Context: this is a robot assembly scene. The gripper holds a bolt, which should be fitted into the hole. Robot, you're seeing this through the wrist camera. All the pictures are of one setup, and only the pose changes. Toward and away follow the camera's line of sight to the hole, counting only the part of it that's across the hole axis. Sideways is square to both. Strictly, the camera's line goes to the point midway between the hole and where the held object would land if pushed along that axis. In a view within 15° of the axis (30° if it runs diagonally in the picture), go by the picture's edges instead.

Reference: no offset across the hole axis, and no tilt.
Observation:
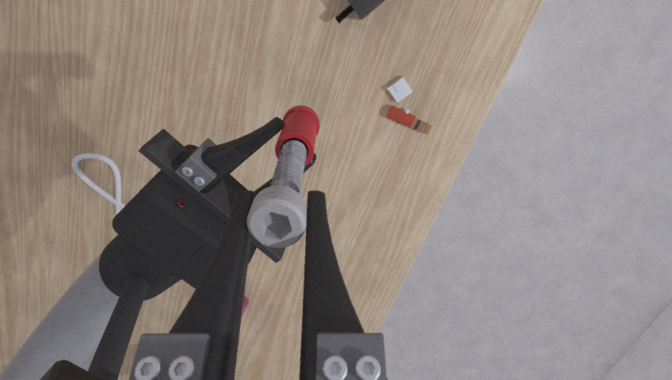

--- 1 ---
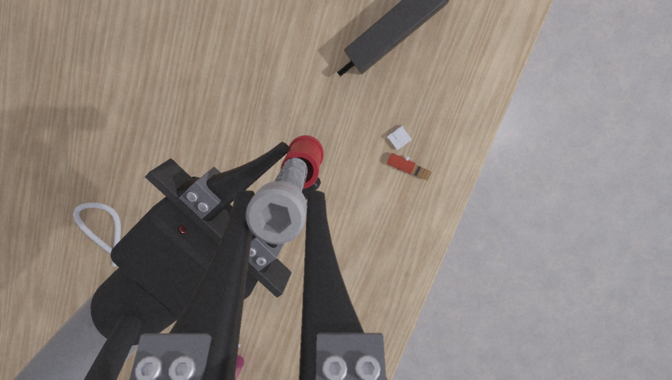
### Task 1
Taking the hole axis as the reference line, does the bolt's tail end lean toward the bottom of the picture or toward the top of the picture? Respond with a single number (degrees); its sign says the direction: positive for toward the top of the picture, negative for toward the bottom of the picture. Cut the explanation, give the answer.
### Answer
0
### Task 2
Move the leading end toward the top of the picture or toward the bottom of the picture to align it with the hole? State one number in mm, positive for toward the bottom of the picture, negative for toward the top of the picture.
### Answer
+1
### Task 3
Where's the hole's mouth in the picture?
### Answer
(299,170)
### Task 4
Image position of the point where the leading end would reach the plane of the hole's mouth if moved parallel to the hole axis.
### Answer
(295,169)

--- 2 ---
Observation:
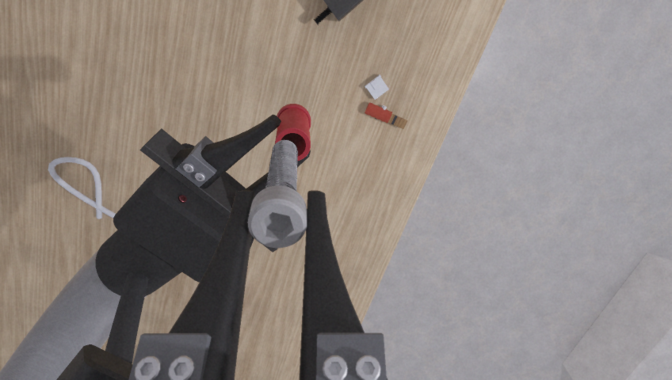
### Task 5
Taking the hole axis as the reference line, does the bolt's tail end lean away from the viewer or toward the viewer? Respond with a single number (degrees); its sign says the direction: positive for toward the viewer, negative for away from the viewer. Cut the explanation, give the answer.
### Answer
0
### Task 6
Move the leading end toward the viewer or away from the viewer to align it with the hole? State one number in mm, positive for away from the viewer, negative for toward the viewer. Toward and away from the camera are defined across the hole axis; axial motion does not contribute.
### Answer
+3
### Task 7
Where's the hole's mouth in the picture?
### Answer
(292,145)
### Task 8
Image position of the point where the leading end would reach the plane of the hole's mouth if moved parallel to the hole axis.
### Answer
(286,139)

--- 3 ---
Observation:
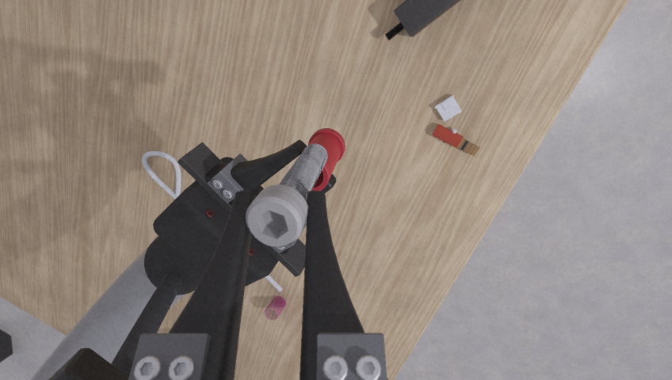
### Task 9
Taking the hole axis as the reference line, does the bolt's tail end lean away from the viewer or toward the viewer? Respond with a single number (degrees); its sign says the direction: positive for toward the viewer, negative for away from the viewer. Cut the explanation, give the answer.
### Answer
+1
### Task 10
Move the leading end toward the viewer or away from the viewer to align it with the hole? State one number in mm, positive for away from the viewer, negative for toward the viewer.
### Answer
+11
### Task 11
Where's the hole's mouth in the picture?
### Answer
(310,175)
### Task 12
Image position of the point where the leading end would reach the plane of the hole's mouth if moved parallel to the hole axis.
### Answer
(315,154)

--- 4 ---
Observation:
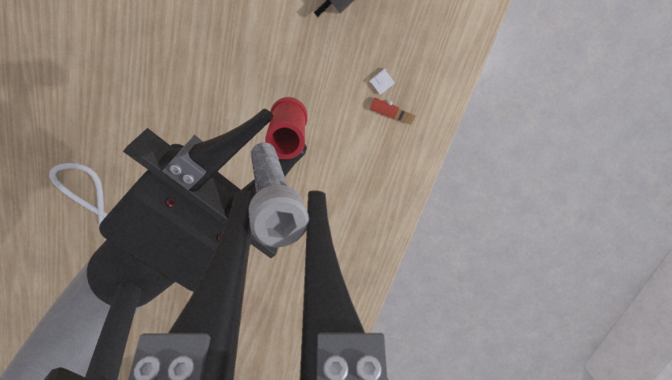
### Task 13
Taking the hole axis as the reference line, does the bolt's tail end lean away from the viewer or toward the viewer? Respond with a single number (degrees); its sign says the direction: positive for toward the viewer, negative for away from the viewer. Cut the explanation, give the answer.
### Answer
+3
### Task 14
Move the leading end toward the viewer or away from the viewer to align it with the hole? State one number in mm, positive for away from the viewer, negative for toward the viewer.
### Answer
-8
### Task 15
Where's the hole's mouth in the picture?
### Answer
(285,141)
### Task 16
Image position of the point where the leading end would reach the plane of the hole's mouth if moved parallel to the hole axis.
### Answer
(264,152)

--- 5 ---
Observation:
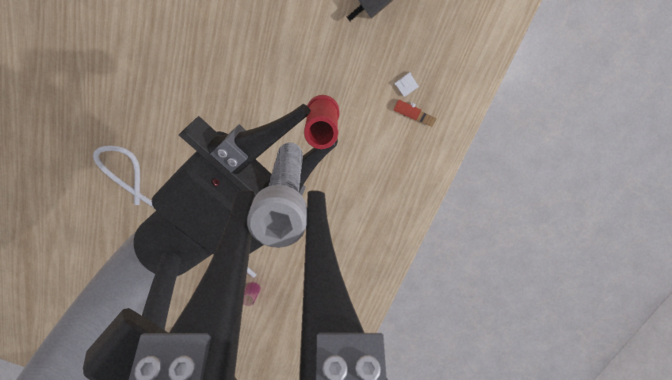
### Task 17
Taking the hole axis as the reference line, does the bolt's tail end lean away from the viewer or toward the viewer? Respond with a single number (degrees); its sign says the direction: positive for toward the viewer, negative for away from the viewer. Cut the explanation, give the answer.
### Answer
+2
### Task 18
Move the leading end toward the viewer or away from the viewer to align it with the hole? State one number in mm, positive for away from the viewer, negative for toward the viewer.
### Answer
-4
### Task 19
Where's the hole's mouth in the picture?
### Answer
(321,133)
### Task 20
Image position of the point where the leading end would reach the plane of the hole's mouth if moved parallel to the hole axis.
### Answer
(295,135)

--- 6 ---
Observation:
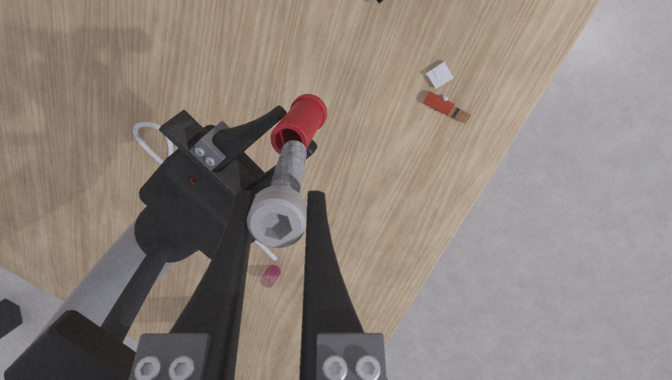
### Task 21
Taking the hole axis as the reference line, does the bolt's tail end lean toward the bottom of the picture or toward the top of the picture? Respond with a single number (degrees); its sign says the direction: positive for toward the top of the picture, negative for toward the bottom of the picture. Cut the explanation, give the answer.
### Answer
+4
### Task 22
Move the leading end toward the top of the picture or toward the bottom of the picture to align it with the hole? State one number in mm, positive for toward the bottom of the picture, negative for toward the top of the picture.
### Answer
-2
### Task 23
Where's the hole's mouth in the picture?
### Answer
(288,141)
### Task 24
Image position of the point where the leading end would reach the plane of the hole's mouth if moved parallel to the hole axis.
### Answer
(297,146)
